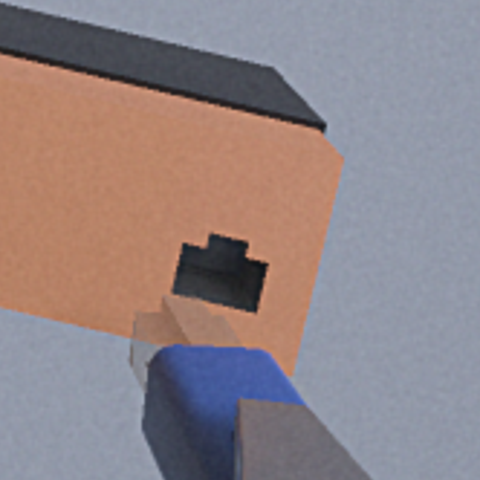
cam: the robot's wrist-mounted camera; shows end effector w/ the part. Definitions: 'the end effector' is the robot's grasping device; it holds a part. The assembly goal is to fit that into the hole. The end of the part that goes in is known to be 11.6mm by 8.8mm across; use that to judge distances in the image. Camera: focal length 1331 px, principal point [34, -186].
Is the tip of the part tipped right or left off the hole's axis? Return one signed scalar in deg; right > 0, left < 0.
-7

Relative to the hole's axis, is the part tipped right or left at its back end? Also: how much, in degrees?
7° right

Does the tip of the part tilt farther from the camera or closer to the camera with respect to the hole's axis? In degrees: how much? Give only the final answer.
6° closer

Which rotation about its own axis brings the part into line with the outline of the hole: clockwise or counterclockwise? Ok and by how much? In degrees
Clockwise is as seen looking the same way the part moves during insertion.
7° clockwise

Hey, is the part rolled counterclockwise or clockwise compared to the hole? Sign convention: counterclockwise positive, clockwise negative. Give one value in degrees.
7
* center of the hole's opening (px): [219, 278]
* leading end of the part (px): [175, 337]
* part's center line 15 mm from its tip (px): [208, 395]
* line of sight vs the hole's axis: 21°
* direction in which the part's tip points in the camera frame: [-0.15, -0.06, 0.99]
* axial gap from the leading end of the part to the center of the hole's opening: 14.8 mm
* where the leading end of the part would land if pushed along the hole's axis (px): [164, 295]
